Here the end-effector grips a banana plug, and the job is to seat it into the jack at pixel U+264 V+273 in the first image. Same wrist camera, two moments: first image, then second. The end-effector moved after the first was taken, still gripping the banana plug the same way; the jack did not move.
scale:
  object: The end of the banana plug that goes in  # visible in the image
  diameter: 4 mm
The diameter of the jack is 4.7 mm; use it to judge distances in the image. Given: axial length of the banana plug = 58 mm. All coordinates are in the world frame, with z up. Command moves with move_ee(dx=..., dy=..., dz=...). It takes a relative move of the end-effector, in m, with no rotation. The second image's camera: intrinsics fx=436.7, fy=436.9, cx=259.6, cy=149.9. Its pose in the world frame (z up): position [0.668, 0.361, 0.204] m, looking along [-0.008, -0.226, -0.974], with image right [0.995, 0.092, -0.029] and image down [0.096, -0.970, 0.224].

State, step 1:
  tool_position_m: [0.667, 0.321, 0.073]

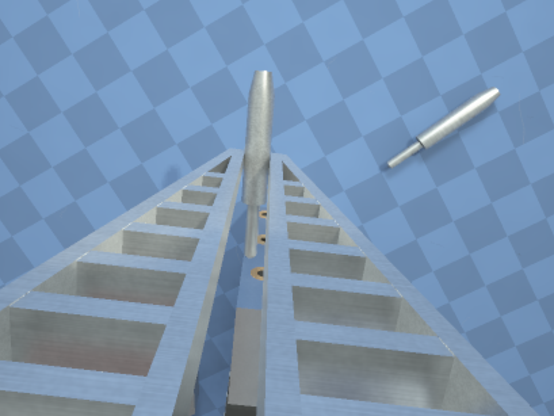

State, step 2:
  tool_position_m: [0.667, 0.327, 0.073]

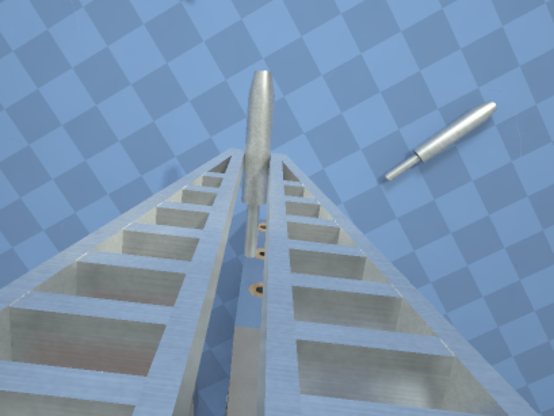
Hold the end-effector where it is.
move_ee(dx=0.000, dy=0.000, dz=0.000)
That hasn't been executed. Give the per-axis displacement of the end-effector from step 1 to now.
[0.000, 0.006, 0.000]
